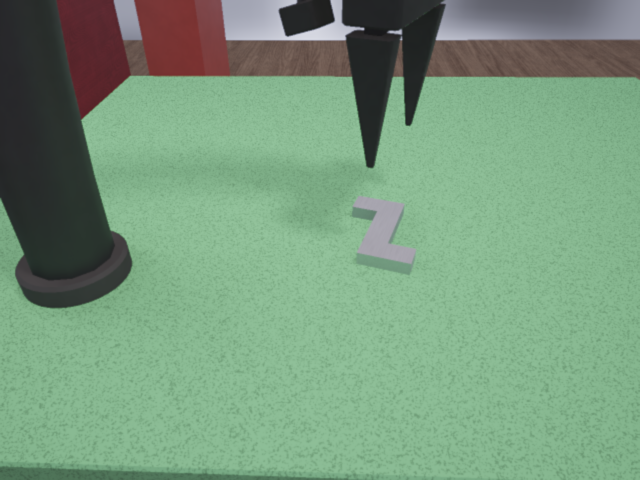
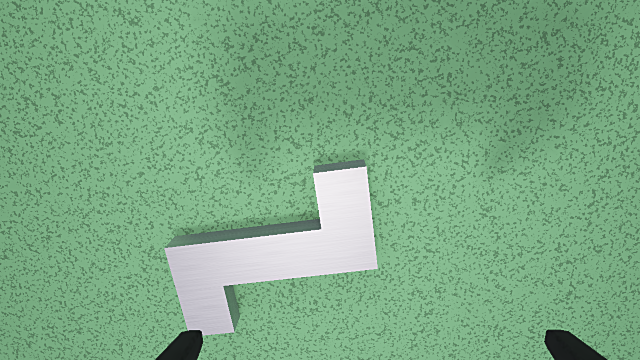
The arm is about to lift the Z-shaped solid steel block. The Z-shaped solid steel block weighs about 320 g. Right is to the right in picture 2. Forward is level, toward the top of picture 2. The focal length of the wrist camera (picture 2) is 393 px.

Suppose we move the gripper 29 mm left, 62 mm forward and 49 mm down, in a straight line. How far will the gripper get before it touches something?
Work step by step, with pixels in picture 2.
Path of the gripper's tip: [371, 336] to [284, 97]
Height above the table: 78 mm to 28 mm
Nothing is in the way.
Answer: All the way
